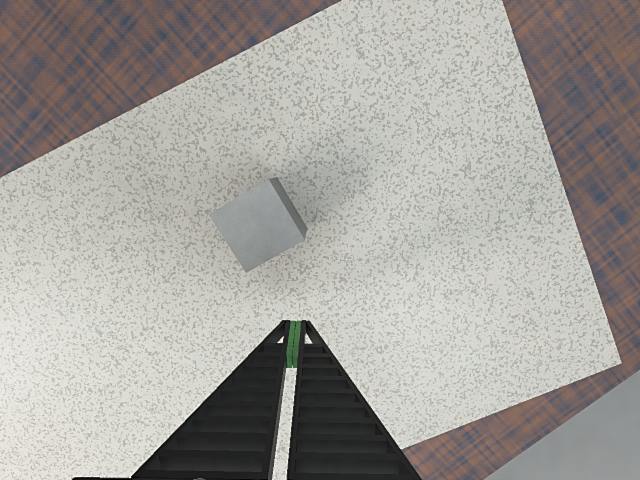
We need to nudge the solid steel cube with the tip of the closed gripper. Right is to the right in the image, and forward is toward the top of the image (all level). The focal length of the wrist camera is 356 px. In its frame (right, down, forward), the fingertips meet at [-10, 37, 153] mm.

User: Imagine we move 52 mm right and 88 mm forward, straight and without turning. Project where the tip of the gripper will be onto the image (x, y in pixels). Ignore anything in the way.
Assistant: [428, 110]

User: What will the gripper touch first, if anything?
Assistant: Nothing
